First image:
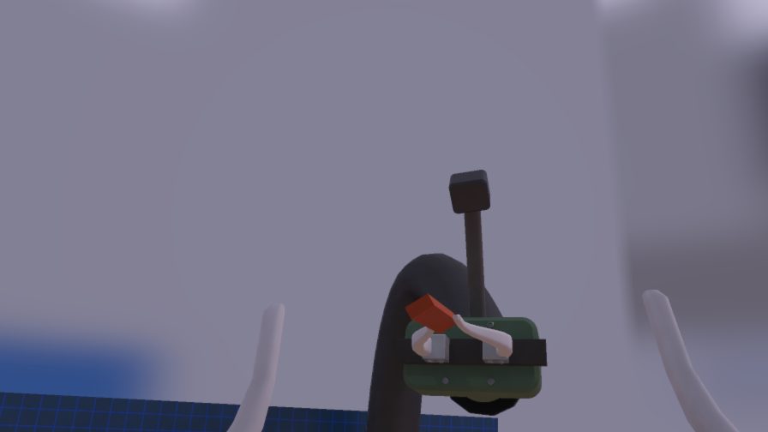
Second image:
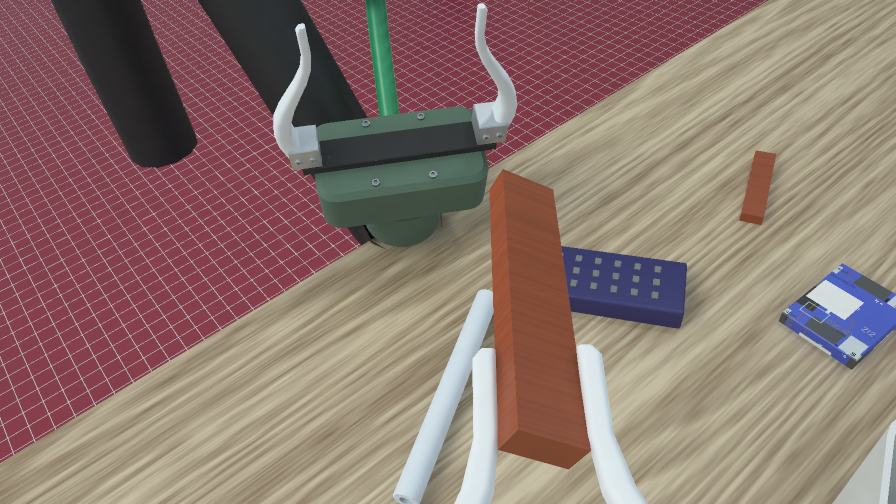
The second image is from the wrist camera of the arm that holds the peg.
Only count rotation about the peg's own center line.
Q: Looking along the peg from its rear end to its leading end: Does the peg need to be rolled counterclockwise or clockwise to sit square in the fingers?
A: Counterclockwise

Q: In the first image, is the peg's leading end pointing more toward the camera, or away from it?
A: Toward
